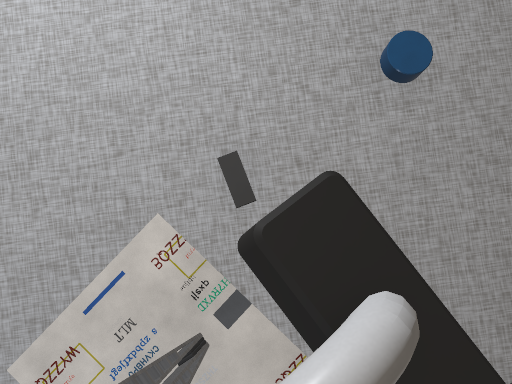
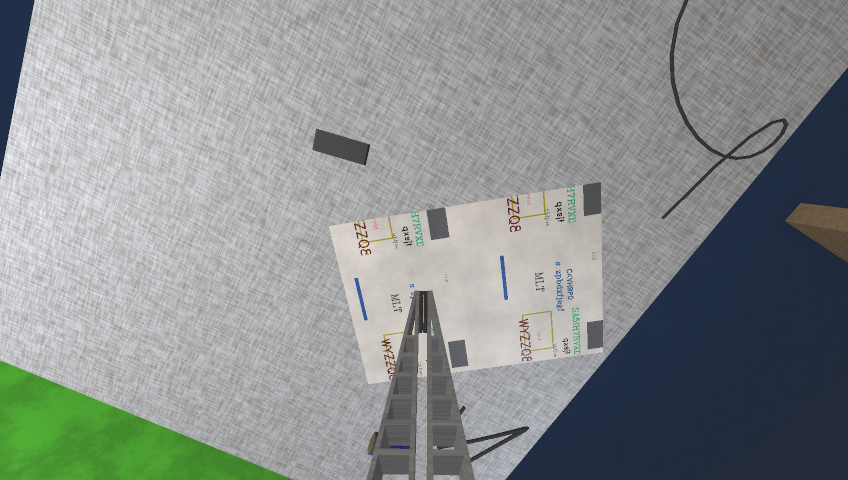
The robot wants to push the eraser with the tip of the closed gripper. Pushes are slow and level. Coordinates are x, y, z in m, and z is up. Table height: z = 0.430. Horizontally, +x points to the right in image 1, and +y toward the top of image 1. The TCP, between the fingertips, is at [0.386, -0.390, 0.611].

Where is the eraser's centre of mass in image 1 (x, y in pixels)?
[236, 179]

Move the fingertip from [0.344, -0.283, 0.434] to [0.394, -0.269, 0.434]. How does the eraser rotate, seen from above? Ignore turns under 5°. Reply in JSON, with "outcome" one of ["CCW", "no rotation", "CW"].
{"outcome": "CW"}
